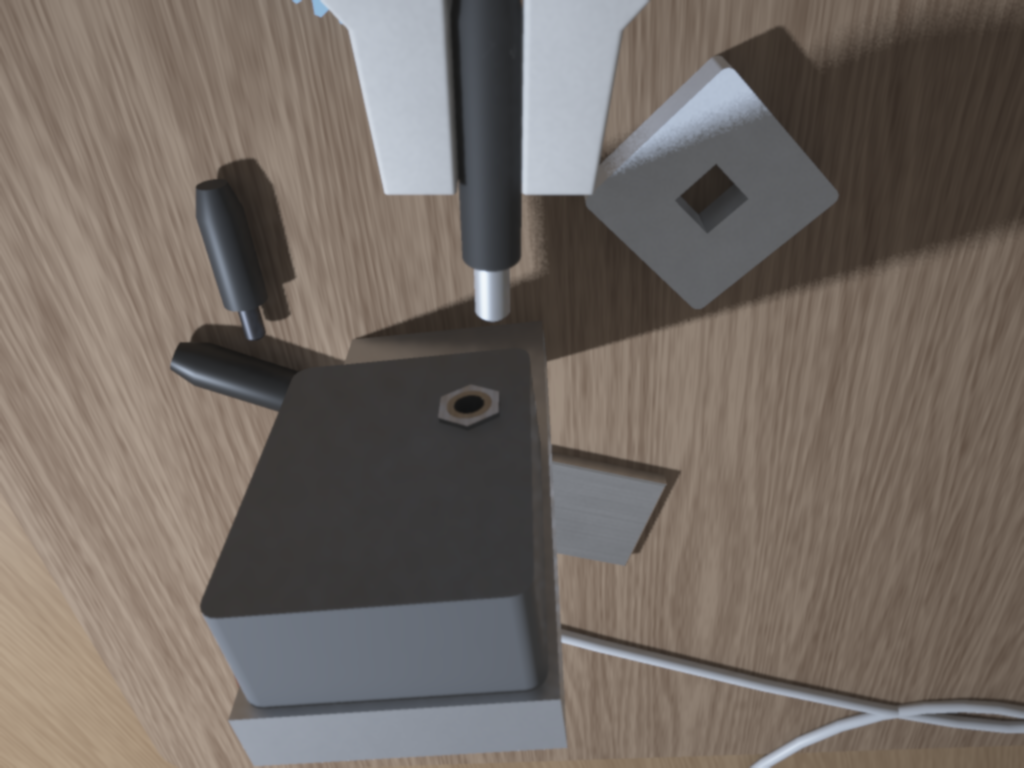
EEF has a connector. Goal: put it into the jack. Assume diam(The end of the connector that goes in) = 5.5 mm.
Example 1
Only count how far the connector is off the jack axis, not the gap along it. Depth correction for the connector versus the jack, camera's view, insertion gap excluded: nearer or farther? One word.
farther

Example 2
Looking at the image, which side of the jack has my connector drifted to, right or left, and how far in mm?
Right, 6.6 mm

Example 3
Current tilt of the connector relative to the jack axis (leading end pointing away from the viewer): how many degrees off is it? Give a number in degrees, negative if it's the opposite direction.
7.5

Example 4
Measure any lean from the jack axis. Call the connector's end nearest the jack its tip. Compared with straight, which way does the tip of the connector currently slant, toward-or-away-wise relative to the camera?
Away from the camera
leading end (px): (492, 314)
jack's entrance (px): (469, 404)
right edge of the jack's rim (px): (484, 401)
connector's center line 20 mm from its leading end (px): (490, 201)
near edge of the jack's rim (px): (470, 413)
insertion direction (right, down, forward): [0.12, 0.81, 0.57]
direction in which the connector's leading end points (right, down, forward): [0.00, 0.75, 0.67]
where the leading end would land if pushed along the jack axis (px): (510, 426)
